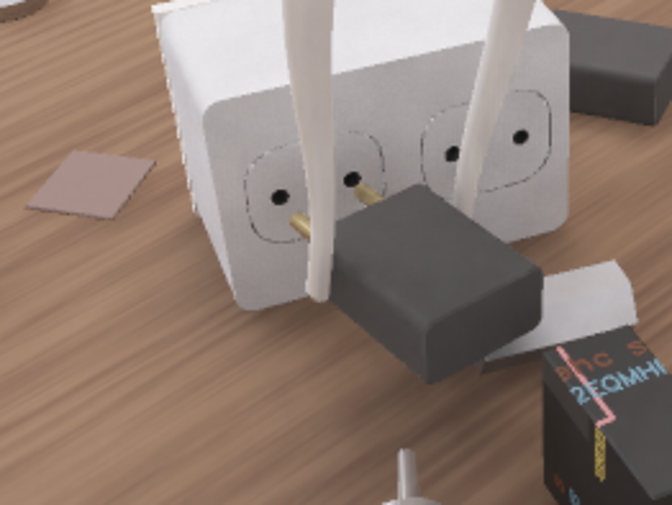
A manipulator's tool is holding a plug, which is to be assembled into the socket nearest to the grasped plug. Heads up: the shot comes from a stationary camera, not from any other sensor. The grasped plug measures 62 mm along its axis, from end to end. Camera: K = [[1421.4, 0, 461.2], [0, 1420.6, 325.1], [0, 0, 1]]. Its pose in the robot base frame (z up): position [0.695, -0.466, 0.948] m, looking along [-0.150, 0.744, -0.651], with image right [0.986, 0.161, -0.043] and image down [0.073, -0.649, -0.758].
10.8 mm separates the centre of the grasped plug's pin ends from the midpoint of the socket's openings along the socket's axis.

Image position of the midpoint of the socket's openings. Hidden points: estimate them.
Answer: [316, 188]

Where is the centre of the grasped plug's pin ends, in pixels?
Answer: [327, 204]

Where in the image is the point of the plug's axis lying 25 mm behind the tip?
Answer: [387, 250]

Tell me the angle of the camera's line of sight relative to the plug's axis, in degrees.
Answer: 45

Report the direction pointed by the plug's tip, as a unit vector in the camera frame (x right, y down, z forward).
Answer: [-0.62, -0.49, 0.61]

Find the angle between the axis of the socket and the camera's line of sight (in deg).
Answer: 36

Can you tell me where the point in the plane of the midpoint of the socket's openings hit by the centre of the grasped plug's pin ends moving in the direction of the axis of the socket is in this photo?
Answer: [315, 181]

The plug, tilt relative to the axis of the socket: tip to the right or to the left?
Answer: left

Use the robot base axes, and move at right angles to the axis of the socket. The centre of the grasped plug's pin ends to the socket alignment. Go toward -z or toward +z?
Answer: -z

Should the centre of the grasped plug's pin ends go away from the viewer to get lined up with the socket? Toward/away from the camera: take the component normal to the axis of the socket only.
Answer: yes

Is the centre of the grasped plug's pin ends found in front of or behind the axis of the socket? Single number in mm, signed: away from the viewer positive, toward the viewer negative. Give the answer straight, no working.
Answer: -2.1

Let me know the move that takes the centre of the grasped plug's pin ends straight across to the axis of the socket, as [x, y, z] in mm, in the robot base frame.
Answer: [0.0, 0.0, -2.2]

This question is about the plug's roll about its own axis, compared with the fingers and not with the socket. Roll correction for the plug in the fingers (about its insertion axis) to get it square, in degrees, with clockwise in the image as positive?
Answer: 11°

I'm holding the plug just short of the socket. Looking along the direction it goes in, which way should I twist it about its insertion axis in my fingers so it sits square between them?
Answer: Clockwise

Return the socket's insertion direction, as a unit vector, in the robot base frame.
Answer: [-0.50, 0.86, 0.00]

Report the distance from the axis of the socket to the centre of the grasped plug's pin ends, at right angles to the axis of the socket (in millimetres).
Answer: 2.2
